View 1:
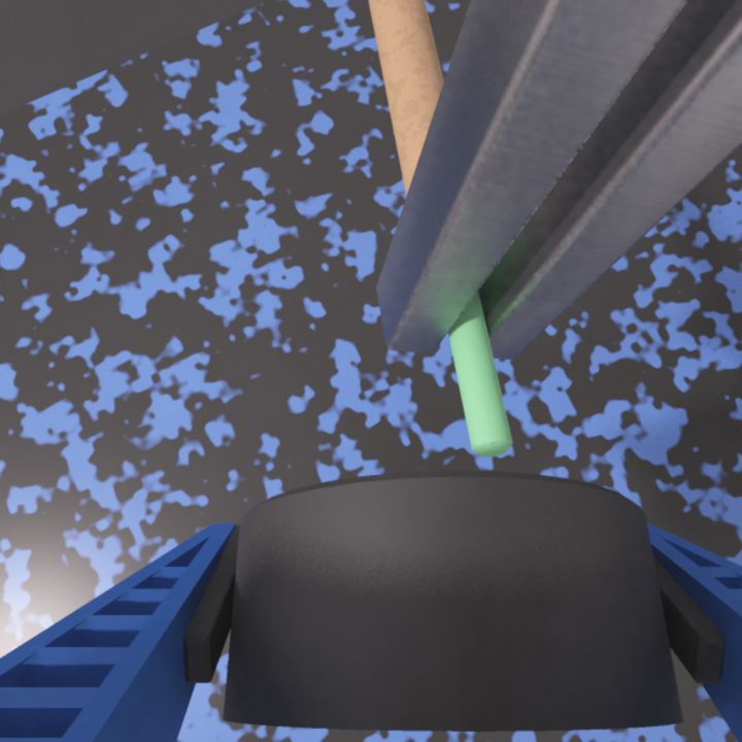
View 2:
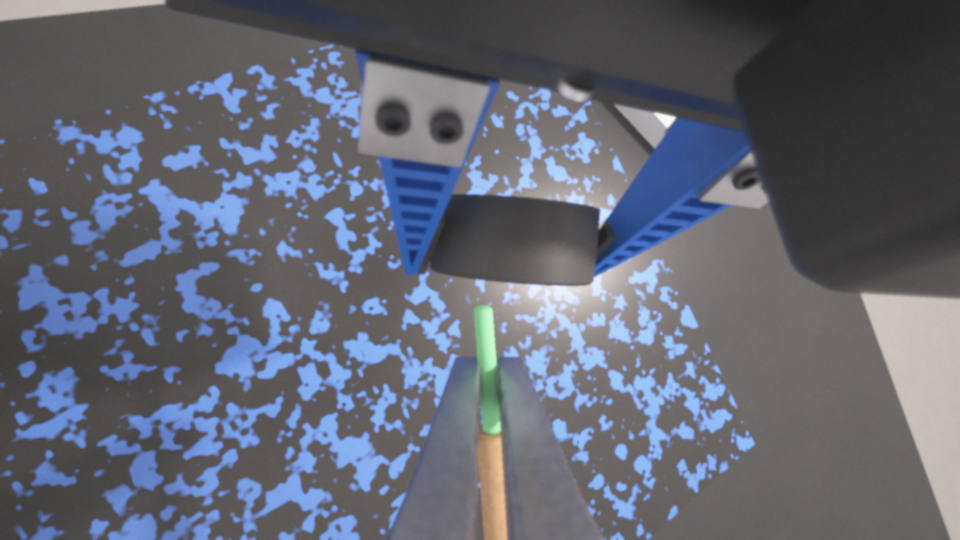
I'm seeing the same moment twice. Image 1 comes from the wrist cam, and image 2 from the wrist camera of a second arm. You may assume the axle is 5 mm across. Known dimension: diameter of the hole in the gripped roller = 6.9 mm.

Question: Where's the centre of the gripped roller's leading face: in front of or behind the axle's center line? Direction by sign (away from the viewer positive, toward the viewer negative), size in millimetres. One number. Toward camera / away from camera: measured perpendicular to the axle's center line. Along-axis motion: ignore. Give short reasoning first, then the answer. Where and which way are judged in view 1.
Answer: View 1: leading end at (436, 525), axle at (493, 453)
View 2: leading end at (510, 275), axle at (482, 306)
Let g be the gap along the axis, d the offset away from view 1's camera, and s the offset to the right in view 1
s ≈ -8.2 mm
In view 1 it looks 6.9 mm out along the axis: 0.98 g + 0.21 d + 0.01 s = 6.9
In view 2 it looks 8.2 mm across the axis (right is positive): -0.47 d - 0.88 s = 8.2
Solving: g = 7.6 mm, d = -2.1 mm
Answer: -2.1
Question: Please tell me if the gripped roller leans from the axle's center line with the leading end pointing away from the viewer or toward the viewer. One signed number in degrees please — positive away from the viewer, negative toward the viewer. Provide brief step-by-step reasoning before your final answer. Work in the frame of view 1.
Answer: If it were straight, the gripped roller would be seen about 83° from end-on
It's seen about 78° from end-on
Its back end leans 83 - 78 = 5° toward the viewer, so its leading end points away from the viewer
Answer: +5
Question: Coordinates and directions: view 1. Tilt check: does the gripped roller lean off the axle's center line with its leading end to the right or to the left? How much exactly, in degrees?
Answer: Right, 7°
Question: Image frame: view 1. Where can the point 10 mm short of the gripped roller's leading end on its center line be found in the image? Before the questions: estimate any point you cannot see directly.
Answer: (440, 618)
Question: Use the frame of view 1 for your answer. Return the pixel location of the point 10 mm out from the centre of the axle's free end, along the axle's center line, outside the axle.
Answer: (511, 537)
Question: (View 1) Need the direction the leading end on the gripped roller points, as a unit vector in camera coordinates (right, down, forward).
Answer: [0.00, -0.90, 0.43]
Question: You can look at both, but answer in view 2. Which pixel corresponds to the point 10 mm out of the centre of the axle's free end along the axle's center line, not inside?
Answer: (479, 269)
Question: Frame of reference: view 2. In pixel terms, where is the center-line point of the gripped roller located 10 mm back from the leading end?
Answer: (513, 239)
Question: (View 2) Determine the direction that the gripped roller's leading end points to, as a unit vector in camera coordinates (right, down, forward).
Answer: [-0.08, 1.00, 0.05]
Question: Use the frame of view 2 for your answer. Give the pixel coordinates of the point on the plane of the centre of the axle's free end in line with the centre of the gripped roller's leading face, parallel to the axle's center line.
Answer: (512, 302)
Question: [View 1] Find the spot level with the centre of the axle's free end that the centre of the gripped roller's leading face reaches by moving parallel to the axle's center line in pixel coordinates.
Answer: (425, 462)
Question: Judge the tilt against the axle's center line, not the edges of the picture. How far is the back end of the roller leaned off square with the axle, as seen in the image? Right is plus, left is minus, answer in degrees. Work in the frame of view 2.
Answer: 9°
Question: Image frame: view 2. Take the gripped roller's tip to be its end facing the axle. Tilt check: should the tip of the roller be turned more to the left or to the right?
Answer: right
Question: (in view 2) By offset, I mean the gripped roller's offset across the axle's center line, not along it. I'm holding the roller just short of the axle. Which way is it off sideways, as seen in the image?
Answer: Right.
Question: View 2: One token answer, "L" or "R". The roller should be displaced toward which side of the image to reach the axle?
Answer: L
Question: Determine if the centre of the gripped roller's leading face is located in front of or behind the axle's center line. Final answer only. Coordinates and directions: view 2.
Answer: Behind
